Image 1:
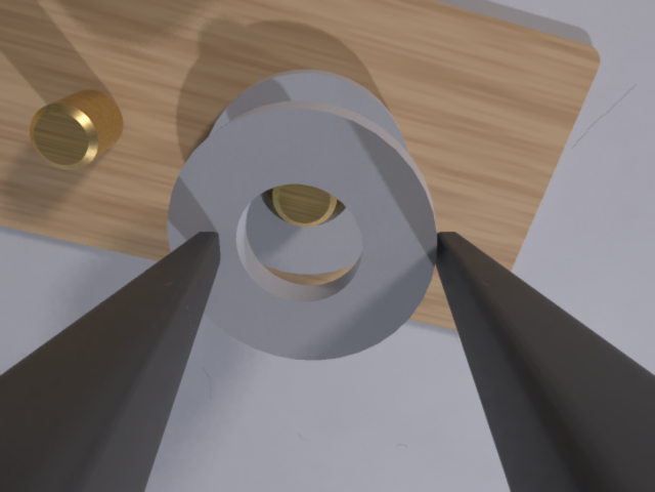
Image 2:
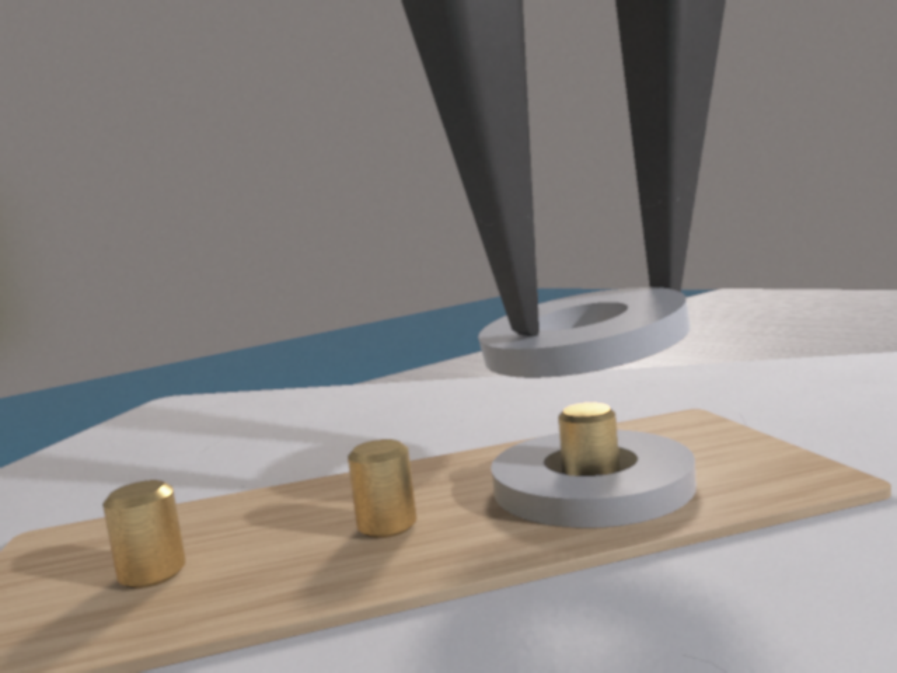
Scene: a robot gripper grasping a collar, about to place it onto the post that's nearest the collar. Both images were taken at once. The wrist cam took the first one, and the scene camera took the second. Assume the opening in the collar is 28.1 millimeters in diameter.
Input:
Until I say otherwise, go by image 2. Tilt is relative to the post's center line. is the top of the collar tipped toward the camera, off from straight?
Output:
yes

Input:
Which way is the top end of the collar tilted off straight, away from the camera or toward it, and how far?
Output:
Toward the camera, 5 degrees

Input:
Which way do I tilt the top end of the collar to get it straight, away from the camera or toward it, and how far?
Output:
Away from the camera, 5 degrees

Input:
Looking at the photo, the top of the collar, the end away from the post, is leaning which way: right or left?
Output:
left

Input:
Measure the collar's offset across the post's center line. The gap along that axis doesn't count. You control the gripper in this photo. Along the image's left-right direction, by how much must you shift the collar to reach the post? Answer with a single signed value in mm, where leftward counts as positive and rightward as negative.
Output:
+1.1 mm
